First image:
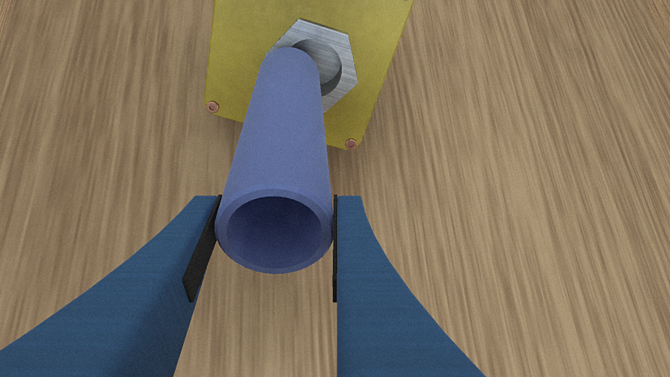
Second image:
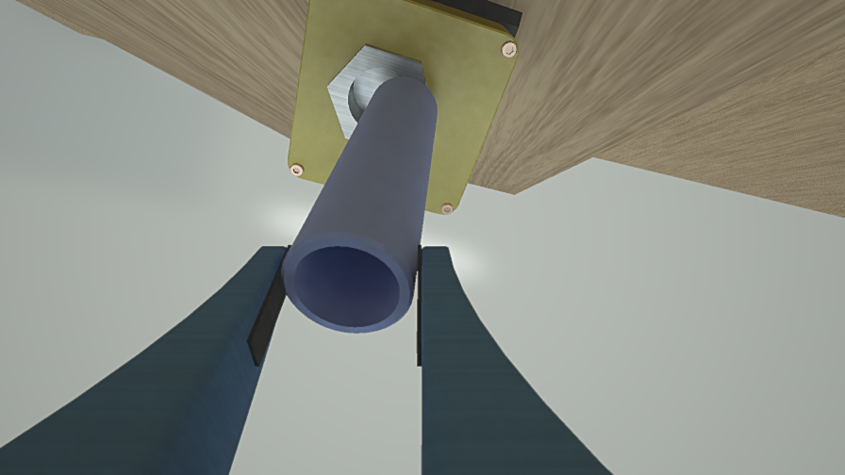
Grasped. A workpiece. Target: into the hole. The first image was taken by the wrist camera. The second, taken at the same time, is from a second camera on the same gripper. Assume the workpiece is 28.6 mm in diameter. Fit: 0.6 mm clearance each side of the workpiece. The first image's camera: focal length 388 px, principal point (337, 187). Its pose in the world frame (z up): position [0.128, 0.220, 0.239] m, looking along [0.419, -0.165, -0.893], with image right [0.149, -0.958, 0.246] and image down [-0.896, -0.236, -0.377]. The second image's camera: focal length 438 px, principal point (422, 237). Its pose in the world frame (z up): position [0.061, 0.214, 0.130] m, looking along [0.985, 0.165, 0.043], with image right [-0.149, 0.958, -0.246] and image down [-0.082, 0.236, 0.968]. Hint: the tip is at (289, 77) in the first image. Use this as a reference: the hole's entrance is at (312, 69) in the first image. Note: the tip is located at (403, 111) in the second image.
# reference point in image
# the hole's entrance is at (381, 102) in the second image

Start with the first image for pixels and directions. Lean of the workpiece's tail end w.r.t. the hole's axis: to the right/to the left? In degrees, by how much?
4° right
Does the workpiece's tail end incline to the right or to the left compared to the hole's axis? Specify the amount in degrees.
4° right
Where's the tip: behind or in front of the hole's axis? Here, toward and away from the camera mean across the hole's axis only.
behind
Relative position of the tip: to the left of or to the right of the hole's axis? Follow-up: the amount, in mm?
9.9 mm left
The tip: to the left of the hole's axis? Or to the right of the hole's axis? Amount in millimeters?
9.9 mm left
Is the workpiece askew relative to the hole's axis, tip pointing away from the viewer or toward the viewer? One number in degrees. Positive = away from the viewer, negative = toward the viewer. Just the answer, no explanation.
+1
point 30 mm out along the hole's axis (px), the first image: (308, 91)
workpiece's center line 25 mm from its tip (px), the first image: (287, 97)
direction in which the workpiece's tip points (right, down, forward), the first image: [-0.07, -0.57, 0.82]
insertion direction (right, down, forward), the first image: [0.00, -0.57, 0.82]
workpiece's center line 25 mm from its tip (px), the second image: (396, 133)
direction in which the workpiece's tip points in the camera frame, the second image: [0.07, -0.57, 0.82]
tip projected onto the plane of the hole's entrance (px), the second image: (404, 102)
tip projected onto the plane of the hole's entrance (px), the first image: (291, 69)
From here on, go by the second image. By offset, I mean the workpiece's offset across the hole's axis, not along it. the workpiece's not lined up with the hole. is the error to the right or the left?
to the right
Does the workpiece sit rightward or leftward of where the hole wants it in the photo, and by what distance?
Rightward, 10.1 mm
